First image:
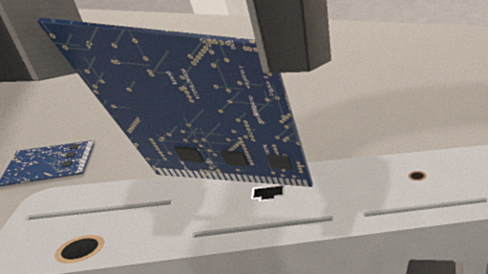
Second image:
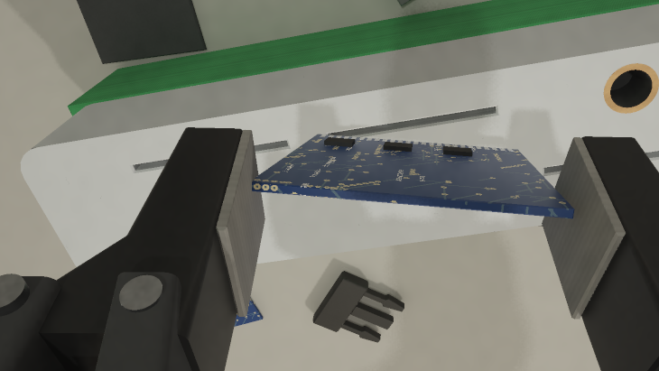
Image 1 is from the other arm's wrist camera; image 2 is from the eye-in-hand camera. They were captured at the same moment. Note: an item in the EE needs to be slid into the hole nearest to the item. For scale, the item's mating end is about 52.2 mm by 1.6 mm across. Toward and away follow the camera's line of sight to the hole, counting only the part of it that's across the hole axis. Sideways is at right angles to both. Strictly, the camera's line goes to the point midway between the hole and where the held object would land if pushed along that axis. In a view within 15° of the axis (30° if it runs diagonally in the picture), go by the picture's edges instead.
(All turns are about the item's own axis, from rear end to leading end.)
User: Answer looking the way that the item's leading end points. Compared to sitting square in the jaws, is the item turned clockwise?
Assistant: Yes
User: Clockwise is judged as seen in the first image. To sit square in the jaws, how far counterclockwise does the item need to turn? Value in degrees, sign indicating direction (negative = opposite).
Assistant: 2
